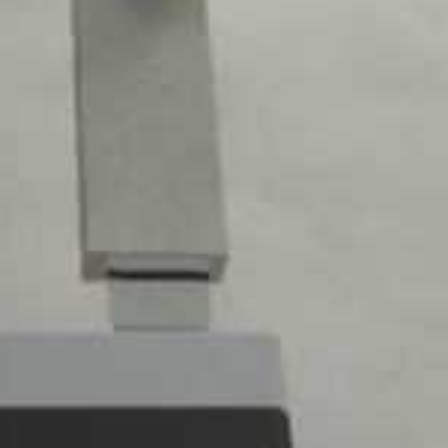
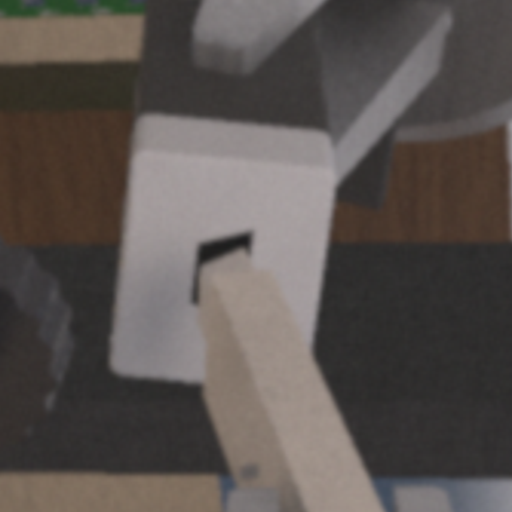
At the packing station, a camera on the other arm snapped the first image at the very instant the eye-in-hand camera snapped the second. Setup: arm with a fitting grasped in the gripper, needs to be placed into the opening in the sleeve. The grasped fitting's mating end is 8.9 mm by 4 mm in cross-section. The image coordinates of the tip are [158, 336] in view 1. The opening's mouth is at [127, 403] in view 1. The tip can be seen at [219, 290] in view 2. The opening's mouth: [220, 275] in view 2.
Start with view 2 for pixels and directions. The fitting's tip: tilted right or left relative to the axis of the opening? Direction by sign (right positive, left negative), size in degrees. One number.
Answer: -13
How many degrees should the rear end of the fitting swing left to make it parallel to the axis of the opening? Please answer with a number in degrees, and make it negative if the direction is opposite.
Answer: 13
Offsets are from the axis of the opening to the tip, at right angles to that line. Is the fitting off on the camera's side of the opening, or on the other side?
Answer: the camera's side
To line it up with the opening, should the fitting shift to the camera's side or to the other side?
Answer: the other side
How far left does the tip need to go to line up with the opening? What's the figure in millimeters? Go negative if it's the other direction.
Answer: -0.1
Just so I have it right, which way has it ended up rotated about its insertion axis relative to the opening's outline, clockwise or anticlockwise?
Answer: Anticlockwise
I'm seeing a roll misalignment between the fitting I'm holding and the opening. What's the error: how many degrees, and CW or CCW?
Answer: 4° CCW
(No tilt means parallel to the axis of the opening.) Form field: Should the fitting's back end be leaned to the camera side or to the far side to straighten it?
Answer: The back end should be leaned 3° to the camera side.
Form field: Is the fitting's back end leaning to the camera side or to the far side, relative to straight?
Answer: The back end leans 3° to the far side.
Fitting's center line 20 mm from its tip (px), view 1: [146, 143]
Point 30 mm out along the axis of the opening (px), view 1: [116, 154]
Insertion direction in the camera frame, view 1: [0.00, 0.66, -0.75]
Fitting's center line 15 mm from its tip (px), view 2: [261, 390]
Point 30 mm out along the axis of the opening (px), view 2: [221, 471]
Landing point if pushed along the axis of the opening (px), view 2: [219, 247]
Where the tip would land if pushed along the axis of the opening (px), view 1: [162, 406]
